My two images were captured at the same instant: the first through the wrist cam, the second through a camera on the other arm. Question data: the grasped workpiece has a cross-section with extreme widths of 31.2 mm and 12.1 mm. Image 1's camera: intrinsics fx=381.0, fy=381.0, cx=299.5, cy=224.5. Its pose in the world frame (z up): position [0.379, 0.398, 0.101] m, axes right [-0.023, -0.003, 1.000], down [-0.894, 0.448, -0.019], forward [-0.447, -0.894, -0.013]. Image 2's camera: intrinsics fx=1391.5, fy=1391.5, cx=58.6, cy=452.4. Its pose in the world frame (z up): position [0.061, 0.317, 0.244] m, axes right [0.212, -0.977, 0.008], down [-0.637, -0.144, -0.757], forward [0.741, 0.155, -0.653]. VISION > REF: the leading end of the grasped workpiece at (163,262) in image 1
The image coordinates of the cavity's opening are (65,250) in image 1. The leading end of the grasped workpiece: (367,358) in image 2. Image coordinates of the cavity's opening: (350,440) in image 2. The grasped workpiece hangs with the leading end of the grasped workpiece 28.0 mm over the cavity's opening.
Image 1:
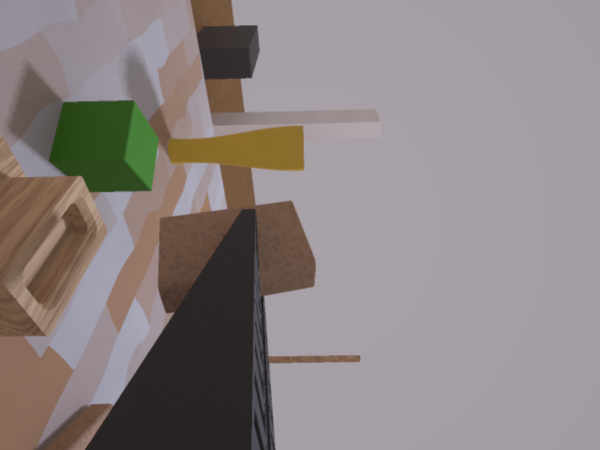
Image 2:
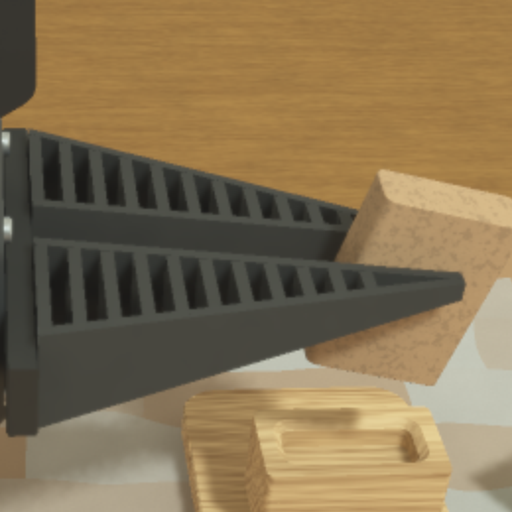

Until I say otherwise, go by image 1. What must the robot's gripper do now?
Swing the grasped workpiece's back end 8° down in the image and 12° closer to the camera, pivoting on its leading end. Move the grasped workpiece 4 mm up in the image and 2 mm closer to the camera. Then slide it straight in.
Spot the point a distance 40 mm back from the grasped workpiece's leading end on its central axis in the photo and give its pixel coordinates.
(292,242)
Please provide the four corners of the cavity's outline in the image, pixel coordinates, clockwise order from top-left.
(80,199), (95,229), (49,307), (25,276)
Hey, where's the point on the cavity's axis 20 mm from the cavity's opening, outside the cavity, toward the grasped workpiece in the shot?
(133,248)
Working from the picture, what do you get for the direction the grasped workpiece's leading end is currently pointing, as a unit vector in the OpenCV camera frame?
[-0.97, 0.14, -0.20]
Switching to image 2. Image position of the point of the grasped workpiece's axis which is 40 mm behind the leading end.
(445,211)
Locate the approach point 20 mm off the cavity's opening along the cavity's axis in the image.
(363,373)
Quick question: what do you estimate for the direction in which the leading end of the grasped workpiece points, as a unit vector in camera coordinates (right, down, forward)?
[-0.25, 0.71, 0.66]
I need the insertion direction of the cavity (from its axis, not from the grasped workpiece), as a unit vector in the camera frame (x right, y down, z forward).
[-0.01, 0.76, 0.65]
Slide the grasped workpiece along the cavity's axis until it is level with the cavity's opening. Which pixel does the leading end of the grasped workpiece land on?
(349,453)
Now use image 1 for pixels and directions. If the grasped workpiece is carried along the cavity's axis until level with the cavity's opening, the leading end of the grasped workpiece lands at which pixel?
(70,264)
